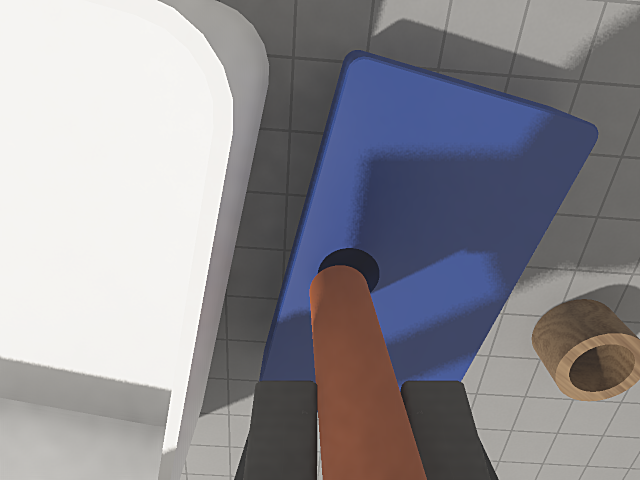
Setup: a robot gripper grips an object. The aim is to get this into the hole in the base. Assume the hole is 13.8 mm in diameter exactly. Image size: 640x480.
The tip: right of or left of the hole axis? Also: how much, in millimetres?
2 mm left
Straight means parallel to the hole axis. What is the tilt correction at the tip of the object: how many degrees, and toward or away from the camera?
2° toward the camera
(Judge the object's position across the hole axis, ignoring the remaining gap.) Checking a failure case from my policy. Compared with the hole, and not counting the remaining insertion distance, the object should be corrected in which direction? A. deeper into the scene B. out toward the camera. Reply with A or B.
B
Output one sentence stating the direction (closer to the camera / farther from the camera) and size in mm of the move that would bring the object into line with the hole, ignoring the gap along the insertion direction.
Move it 2 mm closer to the camera.
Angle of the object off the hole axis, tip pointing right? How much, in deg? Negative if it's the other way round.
-4
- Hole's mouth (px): (348, 275)
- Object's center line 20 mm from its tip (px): (349, 351)
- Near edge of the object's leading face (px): (336, 265)
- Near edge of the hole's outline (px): (346, 248)
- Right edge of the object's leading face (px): (367, 287)
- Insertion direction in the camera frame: [0.00, -0.46, 0.89]
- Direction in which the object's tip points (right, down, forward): [-0.06, -0.42, 0.91]
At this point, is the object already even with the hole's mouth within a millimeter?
No
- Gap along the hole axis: 3 mm
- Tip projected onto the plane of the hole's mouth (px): (338, 282)
